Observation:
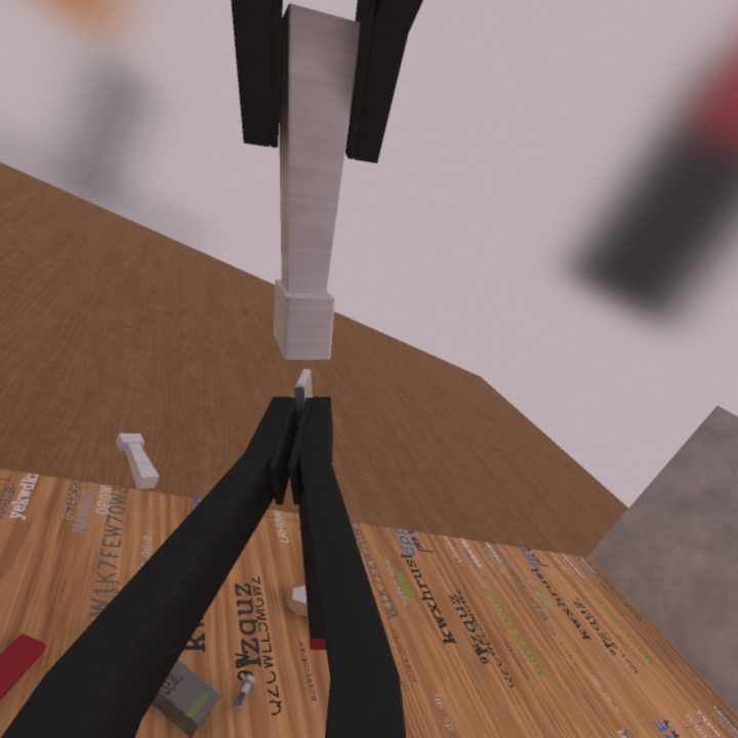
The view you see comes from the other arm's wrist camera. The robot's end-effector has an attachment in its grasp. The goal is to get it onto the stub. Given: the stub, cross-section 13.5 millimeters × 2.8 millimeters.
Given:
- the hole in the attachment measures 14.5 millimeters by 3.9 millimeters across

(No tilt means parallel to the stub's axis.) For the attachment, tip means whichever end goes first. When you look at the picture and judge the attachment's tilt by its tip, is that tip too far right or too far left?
The tip is too far left.
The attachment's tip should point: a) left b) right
b
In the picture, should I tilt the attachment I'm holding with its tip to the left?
No
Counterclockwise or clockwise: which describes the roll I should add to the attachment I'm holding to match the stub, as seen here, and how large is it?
Clockwise, 20°.
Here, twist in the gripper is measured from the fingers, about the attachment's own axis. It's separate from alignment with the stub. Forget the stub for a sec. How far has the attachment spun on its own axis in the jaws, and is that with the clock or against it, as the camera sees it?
7 degrees against the clock
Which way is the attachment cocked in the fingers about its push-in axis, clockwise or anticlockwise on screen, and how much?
anticlockwise, 7°
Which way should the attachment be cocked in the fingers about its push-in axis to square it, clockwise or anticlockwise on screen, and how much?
clockwise, 7°
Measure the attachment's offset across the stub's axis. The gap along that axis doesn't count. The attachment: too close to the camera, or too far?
Too close
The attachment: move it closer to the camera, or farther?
Farther
